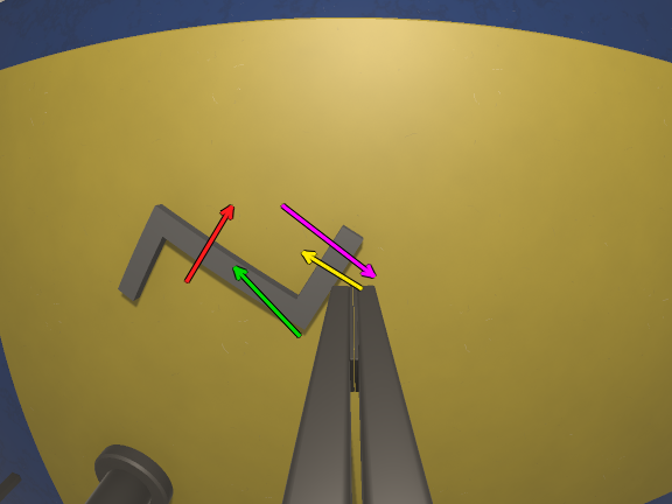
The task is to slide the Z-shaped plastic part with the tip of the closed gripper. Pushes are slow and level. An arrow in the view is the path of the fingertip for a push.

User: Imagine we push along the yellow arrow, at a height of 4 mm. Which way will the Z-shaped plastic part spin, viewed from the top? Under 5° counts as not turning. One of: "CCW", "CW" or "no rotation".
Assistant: CCW
